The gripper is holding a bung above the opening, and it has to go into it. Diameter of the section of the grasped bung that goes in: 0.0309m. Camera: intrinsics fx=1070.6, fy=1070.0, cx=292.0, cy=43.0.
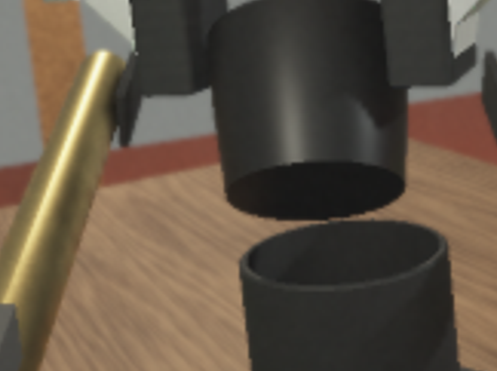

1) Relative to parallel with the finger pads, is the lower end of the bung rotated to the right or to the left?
right
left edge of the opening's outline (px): (246, 259)
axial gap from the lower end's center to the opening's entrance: 1.2 cm
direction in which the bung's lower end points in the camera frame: [0.05, 0.89, -0.46]

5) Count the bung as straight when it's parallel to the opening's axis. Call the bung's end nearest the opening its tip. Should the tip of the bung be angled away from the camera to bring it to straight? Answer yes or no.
yes

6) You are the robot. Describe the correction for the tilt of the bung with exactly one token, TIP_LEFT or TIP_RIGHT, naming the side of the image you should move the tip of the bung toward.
TIP_RIGHT

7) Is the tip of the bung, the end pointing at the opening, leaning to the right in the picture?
No
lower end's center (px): (315, 193)
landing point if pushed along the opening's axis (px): (323, 266)
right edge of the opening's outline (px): (439, 240)
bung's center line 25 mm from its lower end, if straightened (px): (298, 31)
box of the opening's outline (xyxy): [246, 220, 440, 285]

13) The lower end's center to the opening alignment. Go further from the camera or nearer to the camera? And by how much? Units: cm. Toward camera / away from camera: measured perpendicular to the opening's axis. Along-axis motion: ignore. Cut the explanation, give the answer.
further, 0.7 cm
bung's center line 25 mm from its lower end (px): (307, 47)
